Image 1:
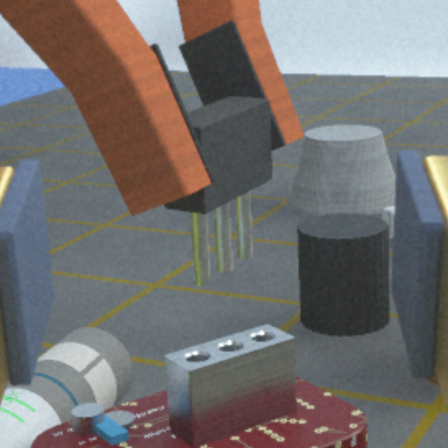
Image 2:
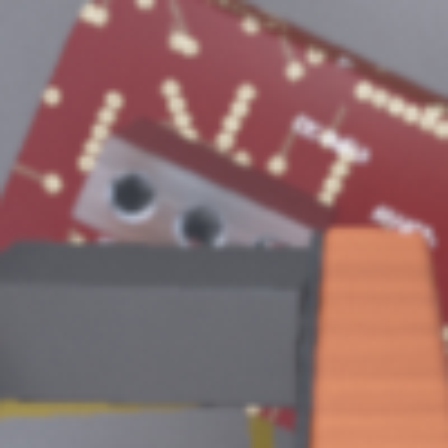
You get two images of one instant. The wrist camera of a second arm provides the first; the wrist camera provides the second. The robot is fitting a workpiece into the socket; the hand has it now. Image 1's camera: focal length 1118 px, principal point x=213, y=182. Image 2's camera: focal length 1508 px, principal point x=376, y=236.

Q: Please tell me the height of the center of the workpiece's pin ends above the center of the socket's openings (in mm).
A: 17.2
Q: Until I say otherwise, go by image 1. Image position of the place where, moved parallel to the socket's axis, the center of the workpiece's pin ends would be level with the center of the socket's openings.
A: x=228, y=350
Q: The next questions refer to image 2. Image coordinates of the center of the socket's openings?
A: x=200, y=227
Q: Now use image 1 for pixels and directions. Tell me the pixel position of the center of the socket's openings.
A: x=230, y=346
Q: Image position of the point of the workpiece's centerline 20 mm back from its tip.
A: x=219, y=171
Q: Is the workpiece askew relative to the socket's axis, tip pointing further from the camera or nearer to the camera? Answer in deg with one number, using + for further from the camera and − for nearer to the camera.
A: 2
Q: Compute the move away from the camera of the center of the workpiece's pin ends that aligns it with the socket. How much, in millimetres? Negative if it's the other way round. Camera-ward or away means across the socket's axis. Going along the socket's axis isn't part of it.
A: 2.1
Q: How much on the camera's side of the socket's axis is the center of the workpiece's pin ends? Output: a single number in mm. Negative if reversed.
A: 2.1
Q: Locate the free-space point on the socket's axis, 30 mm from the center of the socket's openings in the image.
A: x=222, y=204
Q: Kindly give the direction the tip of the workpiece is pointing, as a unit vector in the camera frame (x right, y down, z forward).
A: [0.05, 0.96, 0.28]
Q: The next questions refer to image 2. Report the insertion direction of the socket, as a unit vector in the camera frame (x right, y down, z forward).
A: [0.04, -0.21, 0.98]
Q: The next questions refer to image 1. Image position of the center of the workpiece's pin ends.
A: x=224, y=269
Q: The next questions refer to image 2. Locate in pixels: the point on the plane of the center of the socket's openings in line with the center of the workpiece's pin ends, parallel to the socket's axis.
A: x=218, y=220
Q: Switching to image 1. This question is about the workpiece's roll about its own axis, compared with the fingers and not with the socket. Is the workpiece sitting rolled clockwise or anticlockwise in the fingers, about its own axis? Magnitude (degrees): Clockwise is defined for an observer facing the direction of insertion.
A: 0 degrees
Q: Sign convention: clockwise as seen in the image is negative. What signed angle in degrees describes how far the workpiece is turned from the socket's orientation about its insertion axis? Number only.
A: 24
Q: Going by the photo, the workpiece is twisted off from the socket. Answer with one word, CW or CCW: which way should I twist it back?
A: CW
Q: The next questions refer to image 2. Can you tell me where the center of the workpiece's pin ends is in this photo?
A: x=191, y=256
